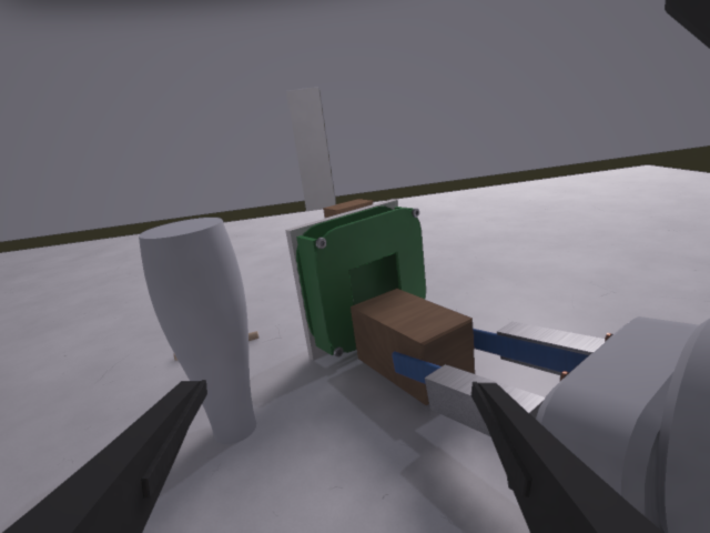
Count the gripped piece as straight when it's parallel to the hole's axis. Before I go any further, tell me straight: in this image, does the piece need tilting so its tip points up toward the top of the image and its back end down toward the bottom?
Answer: No

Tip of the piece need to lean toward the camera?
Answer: Yes

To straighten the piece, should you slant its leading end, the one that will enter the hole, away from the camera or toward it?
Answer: toward

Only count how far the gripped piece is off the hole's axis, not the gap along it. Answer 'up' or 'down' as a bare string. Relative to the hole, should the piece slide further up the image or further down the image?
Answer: up

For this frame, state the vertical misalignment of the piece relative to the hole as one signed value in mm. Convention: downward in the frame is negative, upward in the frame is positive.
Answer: -19 mm
